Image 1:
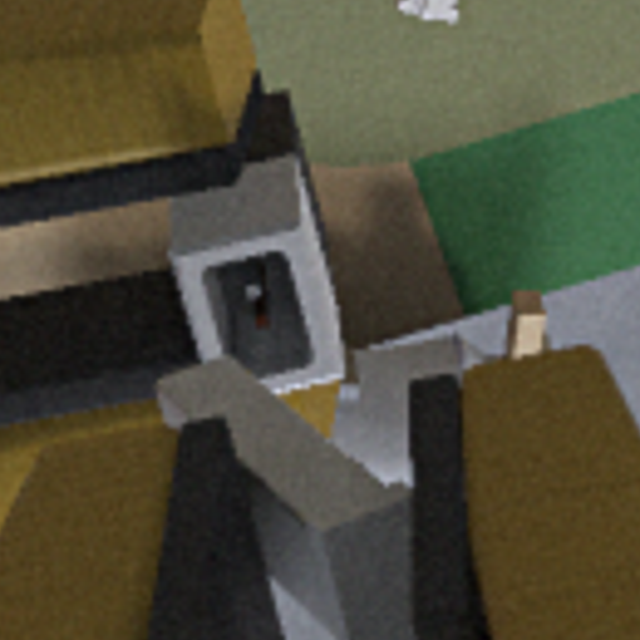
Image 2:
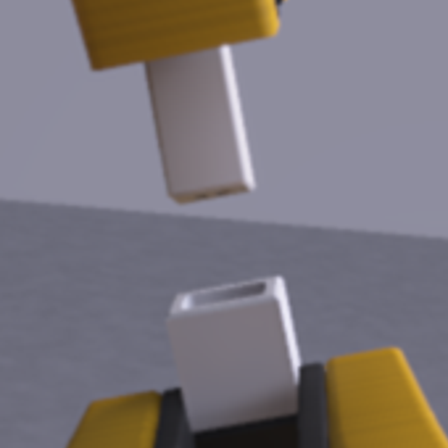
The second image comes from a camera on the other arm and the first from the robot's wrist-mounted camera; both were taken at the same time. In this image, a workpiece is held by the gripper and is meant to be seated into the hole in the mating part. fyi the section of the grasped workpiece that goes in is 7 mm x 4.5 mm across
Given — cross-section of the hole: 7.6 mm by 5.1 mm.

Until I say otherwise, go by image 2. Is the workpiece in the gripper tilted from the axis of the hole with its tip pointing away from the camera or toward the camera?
toward

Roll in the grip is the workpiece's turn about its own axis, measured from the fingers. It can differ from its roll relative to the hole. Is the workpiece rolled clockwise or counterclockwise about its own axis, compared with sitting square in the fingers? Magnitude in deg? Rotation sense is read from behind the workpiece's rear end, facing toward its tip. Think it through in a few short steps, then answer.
Across its tip, its midline runs from (172,202) to (252,187)
Square in the fingers, that would run from (172,202) to (252,187)
So it's rolled about 0°
Final answer: 0°

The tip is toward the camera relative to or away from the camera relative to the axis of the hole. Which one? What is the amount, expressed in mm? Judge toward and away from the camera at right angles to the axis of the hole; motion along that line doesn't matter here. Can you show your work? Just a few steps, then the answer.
Image 2: tip at (212,194), hole at (224,294)
Image 1: tip at (206,422), hole at (258,317)
Let g be the gap along the axis, d the offset away from image 2's camera, and s the offset to the right in image 2
s ≈ 0.8 mm
In image 2 it looks 8.6 mm out along the axis: 0.97 g + 0.23 d = 8.6
In image 1 it looks -3.1 mm across the axis (right is positive): 0.95 d + 0.3 s = -3.1
Solving: g = 9.7 mm, d = -3.5 mm
Final answer: toward, 3.5 mm
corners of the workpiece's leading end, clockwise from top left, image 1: (151,379), (229,351), (259,464), (183,493)
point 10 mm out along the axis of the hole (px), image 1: (263,390)
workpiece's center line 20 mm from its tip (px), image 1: (348,553)
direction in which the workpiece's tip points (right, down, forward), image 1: [-0.49, -0.33, 0.81]
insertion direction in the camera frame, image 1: [-0.17, -0.44, 0.88]
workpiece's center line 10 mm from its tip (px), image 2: (191,81)
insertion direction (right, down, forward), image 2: [0.16, 0.94, 0.30]
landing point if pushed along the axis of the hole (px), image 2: (235,302)
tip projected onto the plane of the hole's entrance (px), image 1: (204,349)
